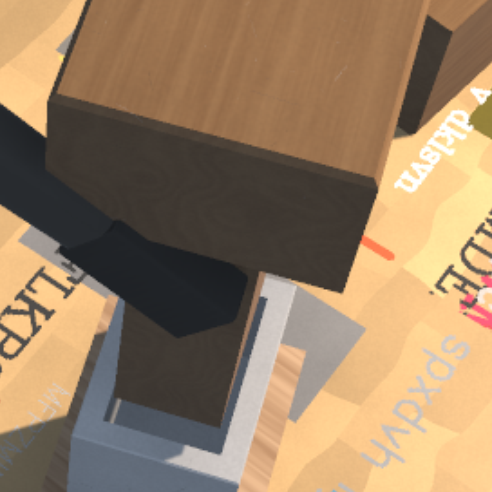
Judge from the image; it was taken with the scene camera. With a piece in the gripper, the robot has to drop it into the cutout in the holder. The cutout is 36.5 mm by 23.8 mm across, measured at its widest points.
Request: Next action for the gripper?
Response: Shift the piece 1.2 mm to the near side. Then slide it straight in.
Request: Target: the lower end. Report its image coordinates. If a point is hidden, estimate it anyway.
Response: (190, 338)
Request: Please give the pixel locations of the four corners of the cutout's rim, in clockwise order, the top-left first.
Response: (154, 266), (267, 298), (221, 455), (102, 420)
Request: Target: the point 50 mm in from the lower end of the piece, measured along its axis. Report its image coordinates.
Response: (216, 202)
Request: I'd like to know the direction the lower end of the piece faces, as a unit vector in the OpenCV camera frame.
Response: [0.01, 0.46, 0.89]
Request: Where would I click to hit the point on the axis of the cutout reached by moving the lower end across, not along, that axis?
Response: (189, 343)
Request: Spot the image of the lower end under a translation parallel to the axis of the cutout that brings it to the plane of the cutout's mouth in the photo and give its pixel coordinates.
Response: (187, 352)
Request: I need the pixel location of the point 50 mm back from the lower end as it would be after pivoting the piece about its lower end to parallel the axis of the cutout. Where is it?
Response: (217, 201)
